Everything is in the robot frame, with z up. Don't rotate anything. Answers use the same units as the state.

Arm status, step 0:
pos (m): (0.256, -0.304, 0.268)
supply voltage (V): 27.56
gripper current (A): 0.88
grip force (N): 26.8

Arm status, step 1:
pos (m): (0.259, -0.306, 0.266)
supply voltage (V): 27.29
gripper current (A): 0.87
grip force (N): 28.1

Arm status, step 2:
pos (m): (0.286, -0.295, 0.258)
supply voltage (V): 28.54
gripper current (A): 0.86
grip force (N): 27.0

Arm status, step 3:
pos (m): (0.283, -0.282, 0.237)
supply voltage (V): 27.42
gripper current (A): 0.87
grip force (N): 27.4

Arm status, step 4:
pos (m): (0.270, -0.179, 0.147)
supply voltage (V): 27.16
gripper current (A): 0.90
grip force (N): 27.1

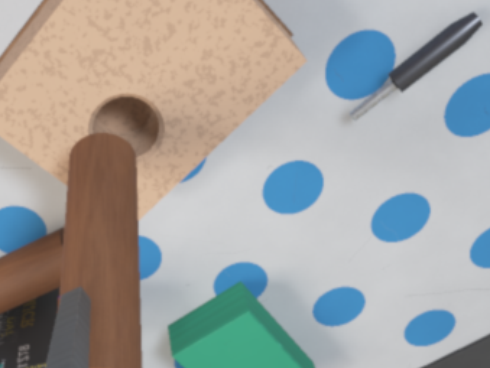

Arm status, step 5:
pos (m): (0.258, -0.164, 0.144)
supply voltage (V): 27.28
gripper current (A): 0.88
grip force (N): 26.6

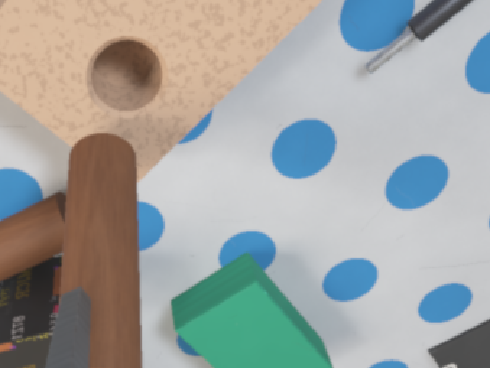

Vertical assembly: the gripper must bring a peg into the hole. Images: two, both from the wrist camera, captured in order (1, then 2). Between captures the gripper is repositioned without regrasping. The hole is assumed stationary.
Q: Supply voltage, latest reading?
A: 27.28 V
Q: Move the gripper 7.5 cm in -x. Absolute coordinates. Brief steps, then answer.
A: Now at (0.258, -0.164, 0.144)
Move by (-0.075, 0.000, 0.000)
x: 0.258 - 0.075 = 0.183
y: -0.164 + 0.000 = -0.164
z: 0.144 + 0.000 = 0.144
Answer: (0.183, -0.164, 0.144)
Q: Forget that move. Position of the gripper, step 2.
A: (0.286, -0.295, 0.258)
